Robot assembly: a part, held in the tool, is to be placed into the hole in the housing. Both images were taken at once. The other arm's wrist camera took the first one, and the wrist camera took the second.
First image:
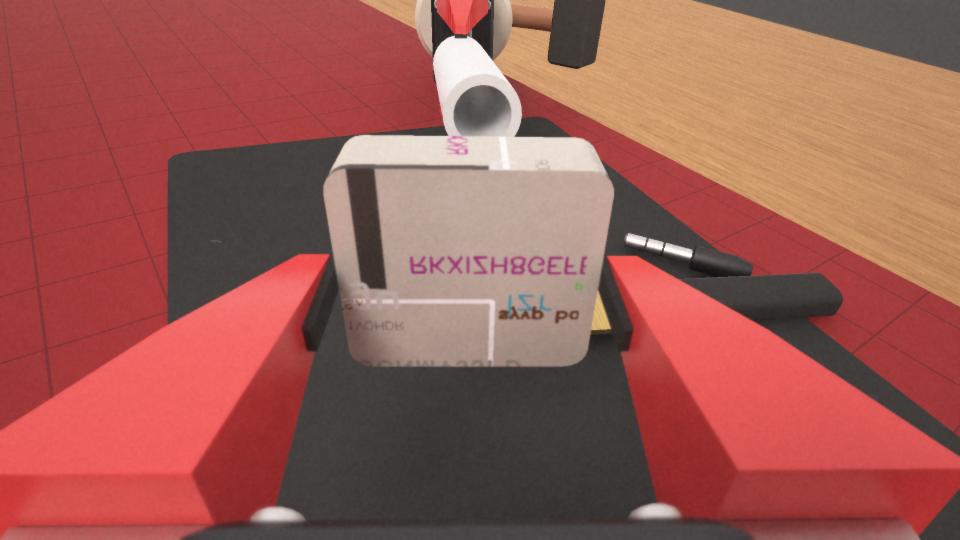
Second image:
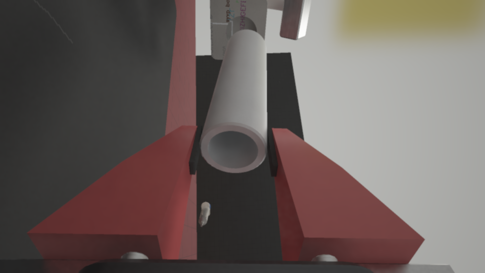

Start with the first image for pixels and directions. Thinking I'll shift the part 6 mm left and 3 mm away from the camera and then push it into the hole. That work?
No. Tilt the part's back end 5° right and 4° towards the camera, pivoting on its tip. Then make that move, and guide it straight in.
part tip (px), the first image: [482, 115]
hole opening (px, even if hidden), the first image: [461, 226]
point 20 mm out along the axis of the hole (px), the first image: [462, 185]
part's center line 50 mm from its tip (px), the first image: [468, 82]
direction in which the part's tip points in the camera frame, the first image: [0.12, 0.51, -0.85]
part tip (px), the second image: [246, 49]
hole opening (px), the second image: [241, 32]
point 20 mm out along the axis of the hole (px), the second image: [241, 39]
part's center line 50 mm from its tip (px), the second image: [241, 90]
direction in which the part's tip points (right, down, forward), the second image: [0.06, -0.64, 0.77]
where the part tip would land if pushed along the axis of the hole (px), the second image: [245, 25]
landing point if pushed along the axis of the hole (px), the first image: [488, 214]
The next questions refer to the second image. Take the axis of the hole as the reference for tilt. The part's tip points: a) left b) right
b
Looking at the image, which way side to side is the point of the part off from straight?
Right
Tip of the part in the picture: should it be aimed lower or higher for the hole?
lower
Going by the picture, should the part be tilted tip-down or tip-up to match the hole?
tip-down
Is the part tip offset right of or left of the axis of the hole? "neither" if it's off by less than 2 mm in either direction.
right
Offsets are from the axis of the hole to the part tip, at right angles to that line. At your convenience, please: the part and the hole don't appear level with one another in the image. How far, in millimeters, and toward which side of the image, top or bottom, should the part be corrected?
Toward the bottom, 5 mm
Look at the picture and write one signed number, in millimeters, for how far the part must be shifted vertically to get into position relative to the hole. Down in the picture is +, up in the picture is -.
+5 mm
